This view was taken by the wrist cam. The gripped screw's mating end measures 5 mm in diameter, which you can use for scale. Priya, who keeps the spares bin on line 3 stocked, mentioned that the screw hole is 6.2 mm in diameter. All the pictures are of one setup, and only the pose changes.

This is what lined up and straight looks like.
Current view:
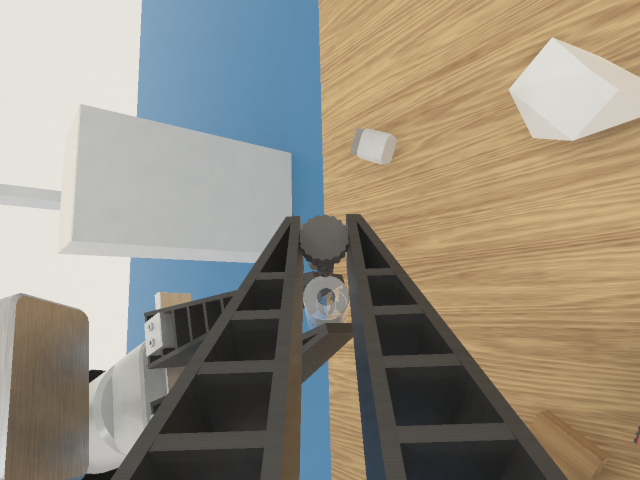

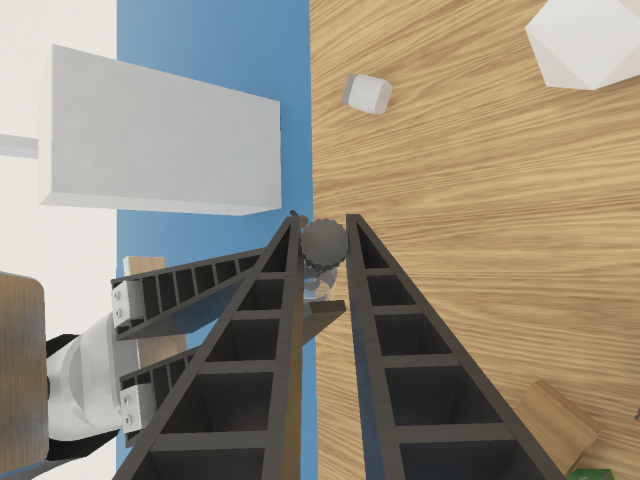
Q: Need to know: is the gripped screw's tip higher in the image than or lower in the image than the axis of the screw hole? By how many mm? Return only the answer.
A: higher, 1.2 mm
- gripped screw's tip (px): (320, 265)
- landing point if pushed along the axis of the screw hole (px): (320, 268)

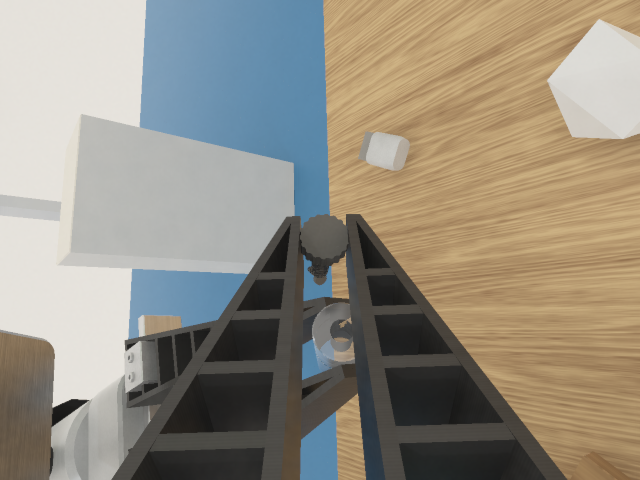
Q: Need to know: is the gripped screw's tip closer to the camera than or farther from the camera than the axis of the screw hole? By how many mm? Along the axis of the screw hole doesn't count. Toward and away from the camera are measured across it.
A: farther, 17.2 mm
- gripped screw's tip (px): (319, 270)
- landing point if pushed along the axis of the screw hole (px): (319, 270)
